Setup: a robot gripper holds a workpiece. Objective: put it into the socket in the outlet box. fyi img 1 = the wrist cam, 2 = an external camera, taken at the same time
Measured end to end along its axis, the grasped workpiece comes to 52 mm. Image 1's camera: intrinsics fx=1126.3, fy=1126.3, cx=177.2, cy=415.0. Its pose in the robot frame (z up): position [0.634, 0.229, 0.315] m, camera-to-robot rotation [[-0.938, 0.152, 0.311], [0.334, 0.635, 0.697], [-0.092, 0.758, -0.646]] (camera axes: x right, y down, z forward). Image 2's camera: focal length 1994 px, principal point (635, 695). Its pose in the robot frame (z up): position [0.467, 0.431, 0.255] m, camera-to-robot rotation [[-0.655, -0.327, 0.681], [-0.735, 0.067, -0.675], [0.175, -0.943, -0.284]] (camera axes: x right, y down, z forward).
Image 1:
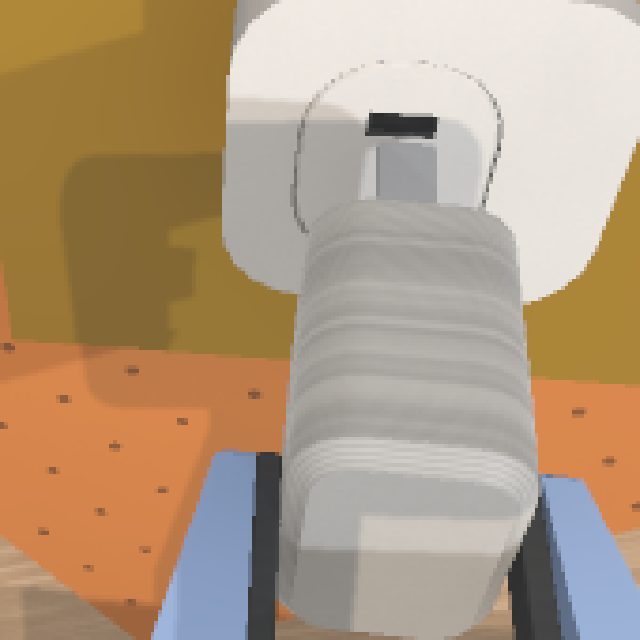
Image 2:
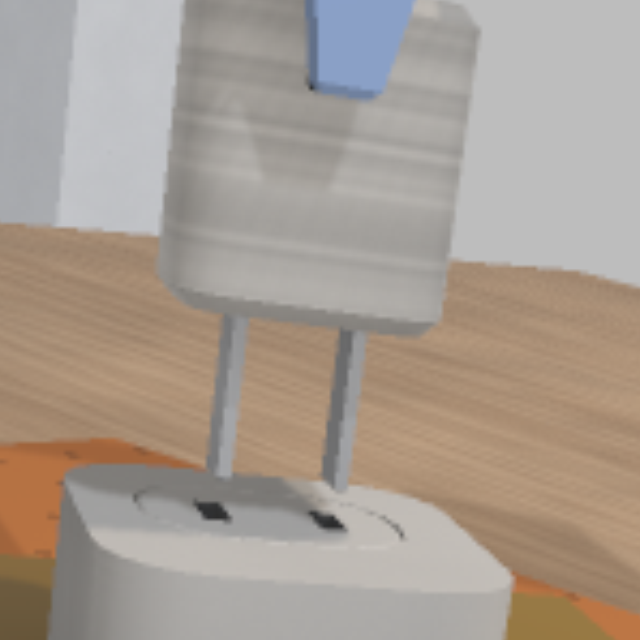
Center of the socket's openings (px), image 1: (393, 170)
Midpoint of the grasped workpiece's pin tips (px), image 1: (397, 191)
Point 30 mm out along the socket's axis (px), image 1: (402, 353)
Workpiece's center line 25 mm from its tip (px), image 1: (396, 344)
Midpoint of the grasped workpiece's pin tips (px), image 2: (276, 481)
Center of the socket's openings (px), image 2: (270, 516)
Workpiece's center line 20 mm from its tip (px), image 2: (298, 295)
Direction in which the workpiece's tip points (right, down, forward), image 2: [-0.16, 0.95, 0.25]
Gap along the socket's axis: 4 mm
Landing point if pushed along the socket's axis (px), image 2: (271, 516)
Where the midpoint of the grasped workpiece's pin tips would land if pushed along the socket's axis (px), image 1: (395, 170)

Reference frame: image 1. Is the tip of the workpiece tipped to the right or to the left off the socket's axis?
Right

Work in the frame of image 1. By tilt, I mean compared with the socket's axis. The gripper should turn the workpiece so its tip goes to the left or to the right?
So the tip goes to the left.

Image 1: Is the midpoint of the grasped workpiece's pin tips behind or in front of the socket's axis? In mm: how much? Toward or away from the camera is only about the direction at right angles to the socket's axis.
0 mm

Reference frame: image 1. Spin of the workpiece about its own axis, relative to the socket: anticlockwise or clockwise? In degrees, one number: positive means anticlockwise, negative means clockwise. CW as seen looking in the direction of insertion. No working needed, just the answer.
0.0

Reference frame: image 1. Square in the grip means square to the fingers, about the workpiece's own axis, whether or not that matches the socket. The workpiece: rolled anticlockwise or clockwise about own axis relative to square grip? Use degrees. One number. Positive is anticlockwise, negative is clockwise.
0.0

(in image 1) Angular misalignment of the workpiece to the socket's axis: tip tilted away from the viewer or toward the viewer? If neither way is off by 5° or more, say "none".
none
